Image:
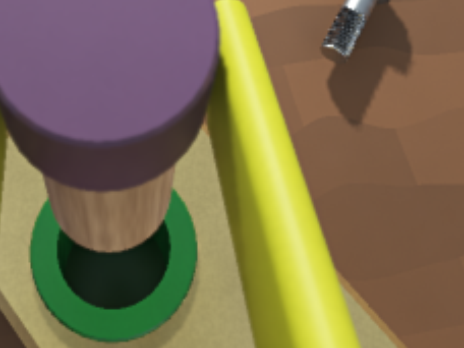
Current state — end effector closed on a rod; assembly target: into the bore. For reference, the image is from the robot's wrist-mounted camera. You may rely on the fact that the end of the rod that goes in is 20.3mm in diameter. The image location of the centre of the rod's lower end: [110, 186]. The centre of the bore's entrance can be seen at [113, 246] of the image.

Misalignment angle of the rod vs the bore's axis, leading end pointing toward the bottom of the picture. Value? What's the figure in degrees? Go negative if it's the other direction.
0

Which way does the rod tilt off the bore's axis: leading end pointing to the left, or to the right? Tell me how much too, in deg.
0°

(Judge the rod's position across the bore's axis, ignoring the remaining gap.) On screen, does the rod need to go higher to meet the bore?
No

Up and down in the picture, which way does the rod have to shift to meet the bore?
Down
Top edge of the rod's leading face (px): [111, 126]
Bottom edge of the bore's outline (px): [112, 309]

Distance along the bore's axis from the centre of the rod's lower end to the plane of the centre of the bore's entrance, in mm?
Hard to tell from nearly end-on: probably 25 to 44 mm. A look from the side would settle it.
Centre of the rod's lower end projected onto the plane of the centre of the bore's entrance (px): [112, 229]
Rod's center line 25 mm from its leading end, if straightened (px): [107, 136]
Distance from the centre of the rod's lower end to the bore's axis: 3.0 mm
